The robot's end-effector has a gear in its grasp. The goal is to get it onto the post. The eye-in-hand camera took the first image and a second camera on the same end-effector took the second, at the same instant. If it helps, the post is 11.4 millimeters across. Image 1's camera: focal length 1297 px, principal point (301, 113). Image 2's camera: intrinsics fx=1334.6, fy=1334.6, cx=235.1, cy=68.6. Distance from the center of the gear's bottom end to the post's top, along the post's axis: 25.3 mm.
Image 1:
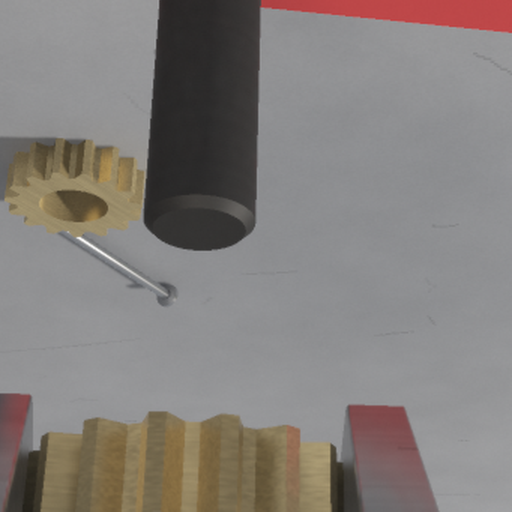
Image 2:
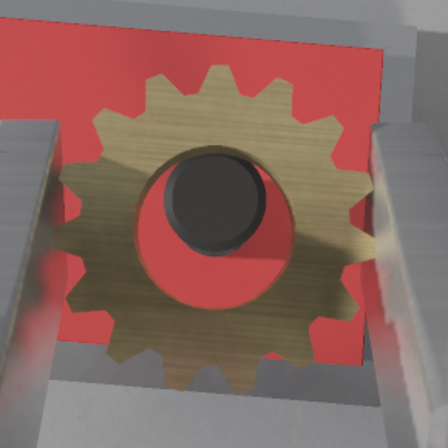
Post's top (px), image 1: (199, 230)
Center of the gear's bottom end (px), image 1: (187, 464)
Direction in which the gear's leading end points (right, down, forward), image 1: [0.00, -0.85, 0.53]
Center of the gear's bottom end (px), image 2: (214, 229)
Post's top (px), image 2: (215, 198)
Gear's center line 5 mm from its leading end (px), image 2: (214, 227)
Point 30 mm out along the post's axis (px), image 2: (215, 179)
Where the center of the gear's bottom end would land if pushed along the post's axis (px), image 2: (214, 237)
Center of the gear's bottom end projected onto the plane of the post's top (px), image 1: (200, 210)
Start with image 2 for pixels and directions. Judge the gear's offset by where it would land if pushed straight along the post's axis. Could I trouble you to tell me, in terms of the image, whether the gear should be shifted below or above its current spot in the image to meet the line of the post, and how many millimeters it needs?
Above, 4.2 mm
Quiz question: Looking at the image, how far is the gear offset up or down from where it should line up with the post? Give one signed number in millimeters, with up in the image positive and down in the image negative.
-4.2 mm
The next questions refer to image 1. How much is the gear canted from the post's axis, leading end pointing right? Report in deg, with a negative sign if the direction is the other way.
0
